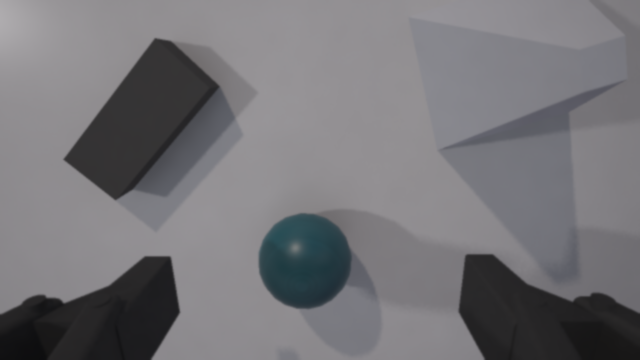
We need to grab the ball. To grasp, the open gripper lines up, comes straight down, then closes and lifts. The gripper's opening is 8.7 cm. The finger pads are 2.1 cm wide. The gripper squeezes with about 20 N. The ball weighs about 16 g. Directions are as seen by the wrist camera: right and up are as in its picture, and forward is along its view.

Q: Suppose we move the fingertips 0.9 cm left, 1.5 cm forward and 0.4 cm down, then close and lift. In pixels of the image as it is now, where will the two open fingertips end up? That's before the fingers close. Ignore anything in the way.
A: (168, 284) and (417, 283)

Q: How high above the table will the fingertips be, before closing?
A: 3.6 cm

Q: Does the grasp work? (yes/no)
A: no

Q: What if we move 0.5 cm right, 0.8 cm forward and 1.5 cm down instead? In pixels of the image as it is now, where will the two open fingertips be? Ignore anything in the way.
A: (202, 324) and (467, 323)

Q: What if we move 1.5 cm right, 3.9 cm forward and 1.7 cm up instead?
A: (250, 216) and (461, 214)
